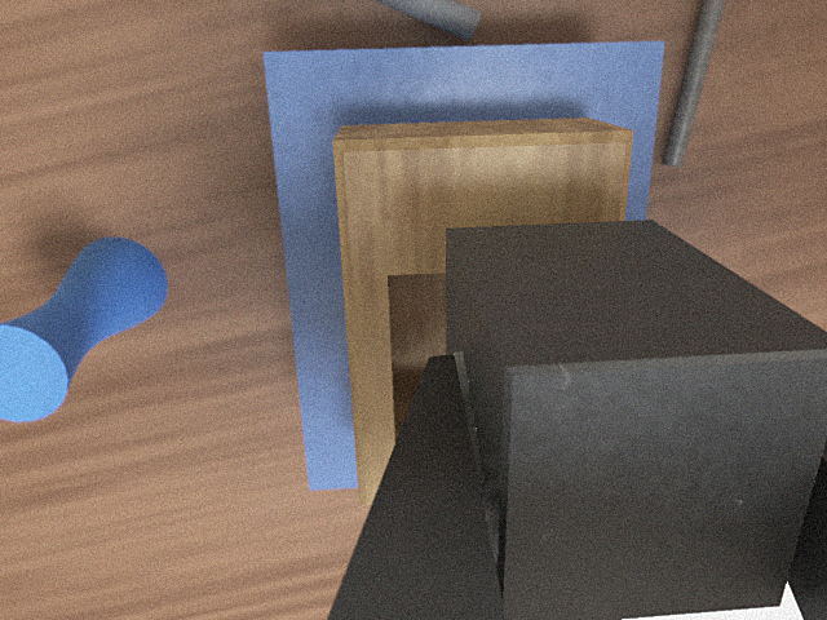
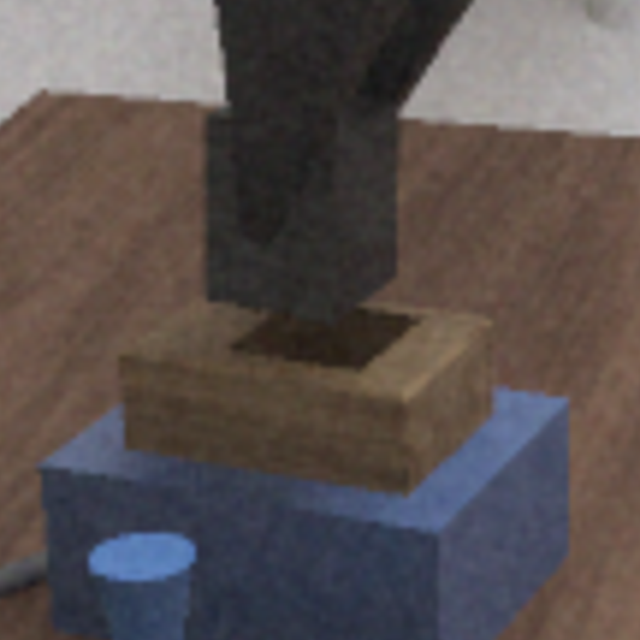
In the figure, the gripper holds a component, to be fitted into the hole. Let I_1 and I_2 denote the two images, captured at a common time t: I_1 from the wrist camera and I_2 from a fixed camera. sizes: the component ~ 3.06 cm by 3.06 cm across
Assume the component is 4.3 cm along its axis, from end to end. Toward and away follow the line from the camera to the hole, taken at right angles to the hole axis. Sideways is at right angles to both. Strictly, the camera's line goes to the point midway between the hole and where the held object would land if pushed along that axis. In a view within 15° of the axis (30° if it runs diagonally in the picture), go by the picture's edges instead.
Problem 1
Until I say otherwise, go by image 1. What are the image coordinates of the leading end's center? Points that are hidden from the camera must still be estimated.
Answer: [543, 317]
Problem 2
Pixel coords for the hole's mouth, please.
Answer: [484, 360]
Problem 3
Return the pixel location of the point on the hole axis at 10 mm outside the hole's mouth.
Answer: [494, 388]
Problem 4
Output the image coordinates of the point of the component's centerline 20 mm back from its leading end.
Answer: [583, 381]
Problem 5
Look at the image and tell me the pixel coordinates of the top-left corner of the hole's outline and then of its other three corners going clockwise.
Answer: [387, 275], [583, 267], [571, 435], [395, 444]
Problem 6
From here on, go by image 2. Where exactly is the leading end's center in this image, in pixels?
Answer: [302, 290]
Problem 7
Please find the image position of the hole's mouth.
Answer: [326, 333]
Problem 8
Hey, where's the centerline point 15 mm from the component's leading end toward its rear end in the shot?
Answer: [302, 227]
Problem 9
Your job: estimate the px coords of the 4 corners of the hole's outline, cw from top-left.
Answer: [224, 350], [294, 297], [423, 318], [359, 372]
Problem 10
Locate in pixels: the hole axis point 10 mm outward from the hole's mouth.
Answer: [324, 292]
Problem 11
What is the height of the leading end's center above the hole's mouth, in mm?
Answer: 5.7
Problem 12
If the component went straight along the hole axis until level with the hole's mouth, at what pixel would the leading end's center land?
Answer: [303, 313]
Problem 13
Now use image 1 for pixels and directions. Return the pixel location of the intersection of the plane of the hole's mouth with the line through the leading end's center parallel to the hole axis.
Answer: [534, 304]
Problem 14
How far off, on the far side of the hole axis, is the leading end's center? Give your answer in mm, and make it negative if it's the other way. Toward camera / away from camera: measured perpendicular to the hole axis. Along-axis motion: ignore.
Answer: -5.5
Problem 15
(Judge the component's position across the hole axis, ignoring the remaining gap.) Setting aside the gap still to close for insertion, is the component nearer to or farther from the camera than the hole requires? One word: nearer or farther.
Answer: nearer
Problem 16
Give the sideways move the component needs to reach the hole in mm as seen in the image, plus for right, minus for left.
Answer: -11.4 mm
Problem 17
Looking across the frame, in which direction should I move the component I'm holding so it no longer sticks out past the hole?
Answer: To the left.
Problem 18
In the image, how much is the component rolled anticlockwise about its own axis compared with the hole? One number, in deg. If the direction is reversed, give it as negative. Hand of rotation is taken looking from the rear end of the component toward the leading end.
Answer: 0
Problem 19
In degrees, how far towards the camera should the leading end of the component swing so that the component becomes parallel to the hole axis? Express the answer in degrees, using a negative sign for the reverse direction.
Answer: -2
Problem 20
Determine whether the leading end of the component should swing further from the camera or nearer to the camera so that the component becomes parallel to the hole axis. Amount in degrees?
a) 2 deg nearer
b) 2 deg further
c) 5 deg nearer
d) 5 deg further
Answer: b
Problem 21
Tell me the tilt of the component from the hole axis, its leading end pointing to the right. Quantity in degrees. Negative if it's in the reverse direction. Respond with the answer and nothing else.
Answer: -1
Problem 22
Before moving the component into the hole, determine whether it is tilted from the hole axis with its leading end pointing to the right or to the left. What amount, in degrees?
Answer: 1 deg left
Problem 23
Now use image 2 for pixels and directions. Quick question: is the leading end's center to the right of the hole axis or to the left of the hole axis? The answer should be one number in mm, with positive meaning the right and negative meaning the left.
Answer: -4.7
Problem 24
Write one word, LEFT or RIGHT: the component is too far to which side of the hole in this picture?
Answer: LEFT
